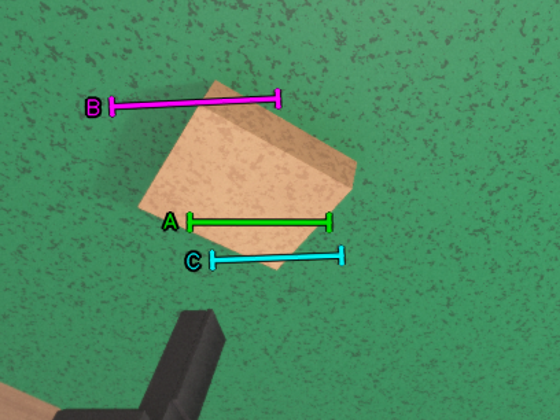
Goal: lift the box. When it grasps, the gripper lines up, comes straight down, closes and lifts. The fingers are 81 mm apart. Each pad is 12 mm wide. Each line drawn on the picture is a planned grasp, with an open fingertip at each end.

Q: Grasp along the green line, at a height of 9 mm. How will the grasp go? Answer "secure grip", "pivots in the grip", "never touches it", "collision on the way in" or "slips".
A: slips
